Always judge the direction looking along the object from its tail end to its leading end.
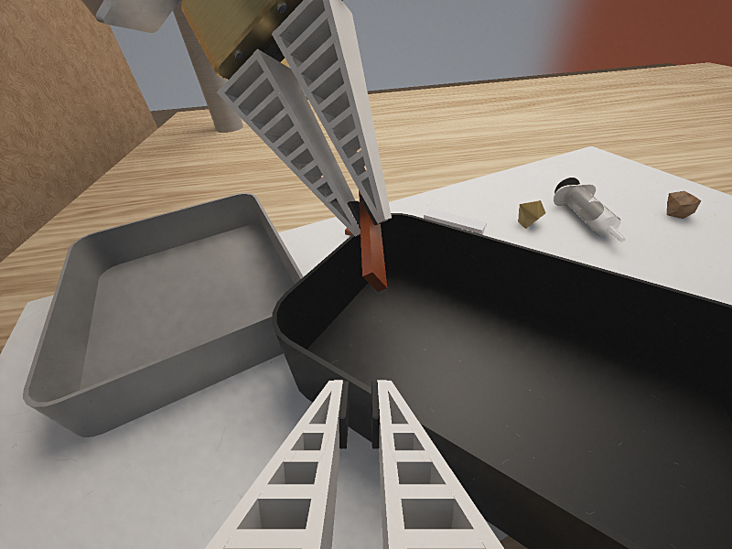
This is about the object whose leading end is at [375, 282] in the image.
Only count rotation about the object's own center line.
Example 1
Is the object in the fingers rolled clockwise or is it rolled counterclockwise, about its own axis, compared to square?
counterclockwise

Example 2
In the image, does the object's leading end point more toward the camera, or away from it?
toward
